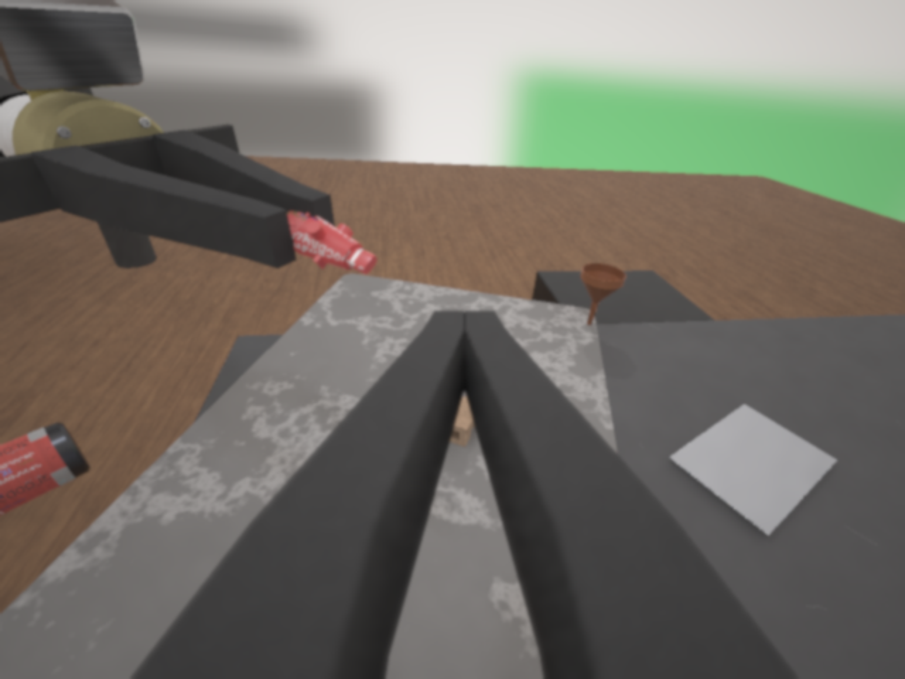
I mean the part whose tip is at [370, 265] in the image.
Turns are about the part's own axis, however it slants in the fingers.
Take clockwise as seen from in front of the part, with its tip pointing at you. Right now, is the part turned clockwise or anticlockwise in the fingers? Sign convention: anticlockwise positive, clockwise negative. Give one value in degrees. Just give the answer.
+31
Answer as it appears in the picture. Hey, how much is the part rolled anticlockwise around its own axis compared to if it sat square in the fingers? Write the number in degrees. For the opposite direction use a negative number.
+31
